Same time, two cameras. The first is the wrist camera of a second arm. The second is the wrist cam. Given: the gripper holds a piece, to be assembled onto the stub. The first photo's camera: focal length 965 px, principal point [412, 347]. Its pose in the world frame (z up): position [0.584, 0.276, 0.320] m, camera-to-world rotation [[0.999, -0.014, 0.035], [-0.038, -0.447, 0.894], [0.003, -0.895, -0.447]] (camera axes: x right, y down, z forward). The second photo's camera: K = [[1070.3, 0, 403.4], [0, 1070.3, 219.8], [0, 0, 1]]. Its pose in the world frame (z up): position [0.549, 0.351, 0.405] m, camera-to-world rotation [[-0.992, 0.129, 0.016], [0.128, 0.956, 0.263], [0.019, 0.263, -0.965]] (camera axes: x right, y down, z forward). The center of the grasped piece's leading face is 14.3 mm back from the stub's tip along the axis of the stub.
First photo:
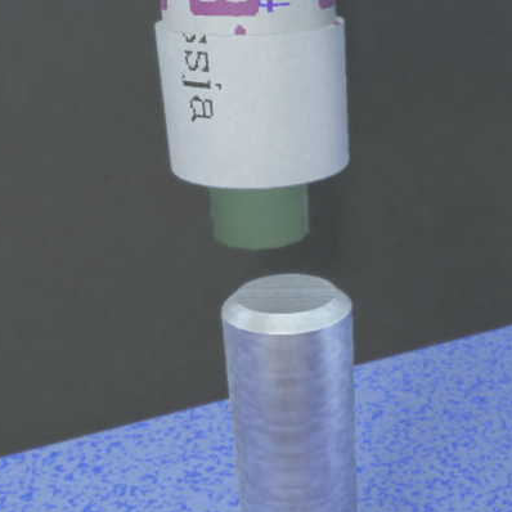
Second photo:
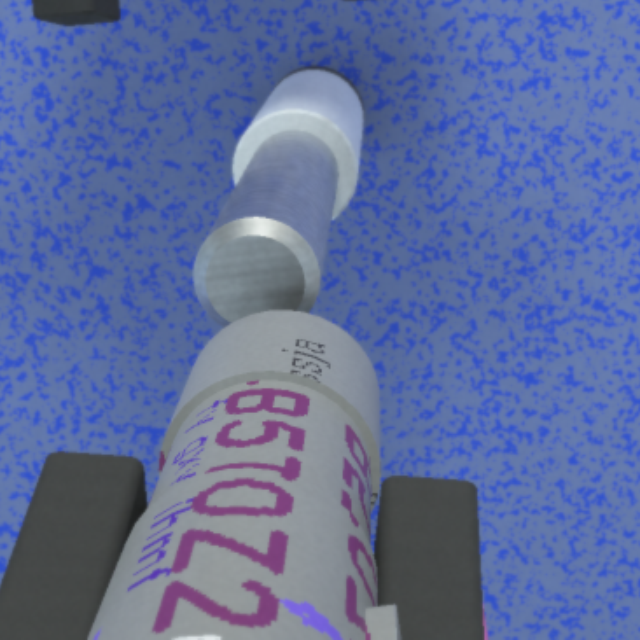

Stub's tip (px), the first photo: [286, 293]
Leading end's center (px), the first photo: [261, 164]
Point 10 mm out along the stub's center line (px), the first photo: [281, 220]
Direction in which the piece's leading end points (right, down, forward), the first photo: [0.00, 0.90, 0.44]
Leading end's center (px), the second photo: [284, 399]
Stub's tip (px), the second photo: [255, 282]
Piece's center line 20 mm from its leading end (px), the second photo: [268, 480]
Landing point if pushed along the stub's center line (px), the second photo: [293, 354]
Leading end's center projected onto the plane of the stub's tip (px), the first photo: [267, 263]
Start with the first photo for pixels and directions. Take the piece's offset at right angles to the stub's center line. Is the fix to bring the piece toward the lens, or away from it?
Toward the lens, 11.2 mm.
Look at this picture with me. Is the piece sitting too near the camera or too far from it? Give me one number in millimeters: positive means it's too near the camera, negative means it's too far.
-11.2 mm
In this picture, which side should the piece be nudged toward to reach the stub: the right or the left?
It should be nudged toward the right.
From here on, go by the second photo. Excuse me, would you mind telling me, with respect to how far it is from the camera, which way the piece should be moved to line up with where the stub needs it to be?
Nearer the camera
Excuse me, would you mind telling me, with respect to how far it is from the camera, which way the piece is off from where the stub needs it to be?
Too far from the camera
